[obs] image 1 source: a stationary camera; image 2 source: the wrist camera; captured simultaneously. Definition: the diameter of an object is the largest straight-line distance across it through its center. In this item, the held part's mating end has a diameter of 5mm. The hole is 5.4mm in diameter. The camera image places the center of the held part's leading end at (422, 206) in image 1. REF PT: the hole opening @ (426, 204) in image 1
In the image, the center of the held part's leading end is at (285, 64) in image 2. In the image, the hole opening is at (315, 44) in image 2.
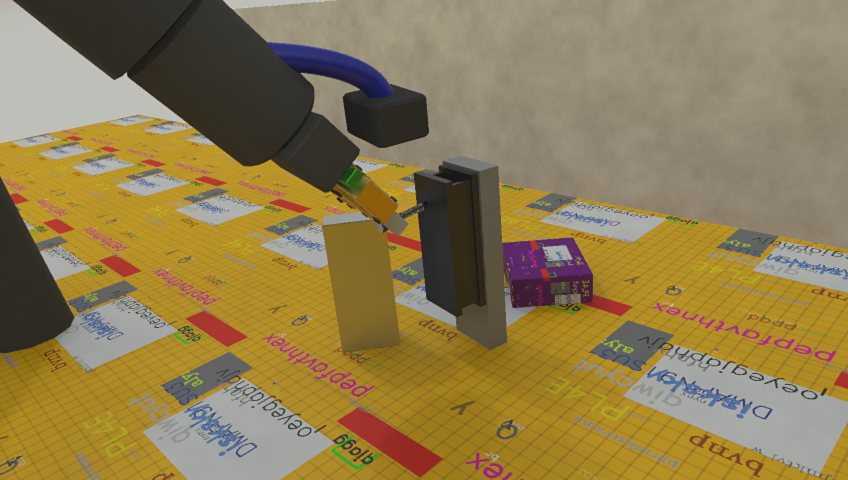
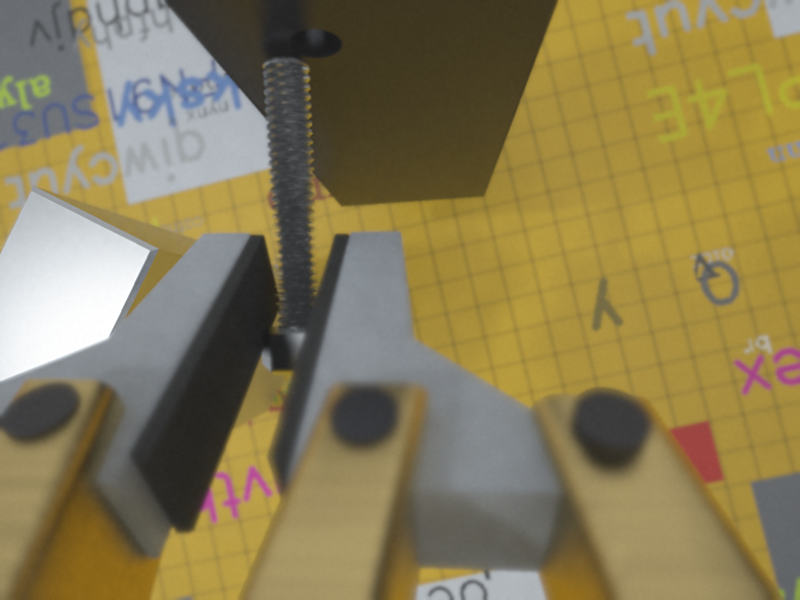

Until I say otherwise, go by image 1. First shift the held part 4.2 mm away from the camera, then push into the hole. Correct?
No. That move goes the wrong way. Swing the held part's back end 6 deg up in the image and 5 deg towards the camera, pivoting on its tip. Shift the held part 4.2 mm towards the camera. Then push it straight in.
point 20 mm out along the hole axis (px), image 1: (399, 213)
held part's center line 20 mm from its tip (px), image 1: (396, 218)
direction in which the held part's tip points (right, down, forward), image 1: [0.82, -0.39, 0.43]
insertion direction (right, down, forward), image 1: [0.82, -0.28, 0.50]
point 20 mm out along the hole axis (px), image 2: (325, 239)
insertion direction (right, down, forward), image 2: [-0.05, -1.00, 0.04]
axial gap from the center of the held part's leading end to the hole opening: 0.8 mm
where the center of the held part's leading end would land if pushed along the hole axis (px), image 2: (285, 57)
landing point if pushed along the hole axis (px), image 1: (423, 206)
